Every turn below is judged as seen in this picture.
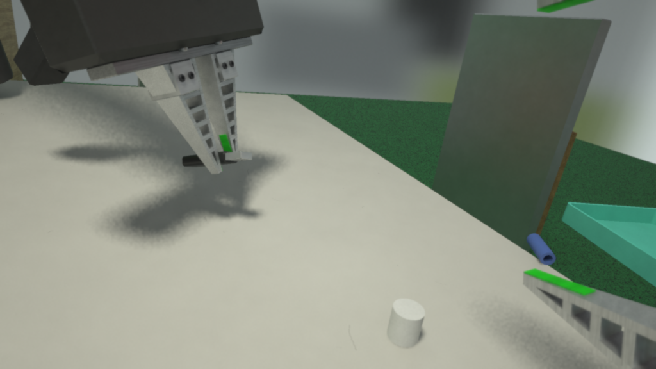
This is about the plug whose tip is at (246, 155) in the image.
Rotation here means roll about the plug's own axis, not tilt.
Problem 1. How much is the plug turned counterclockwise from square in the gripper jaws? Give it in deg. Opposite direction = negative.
-25
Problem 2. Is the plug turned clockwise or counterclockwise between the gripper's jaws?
Clockwise
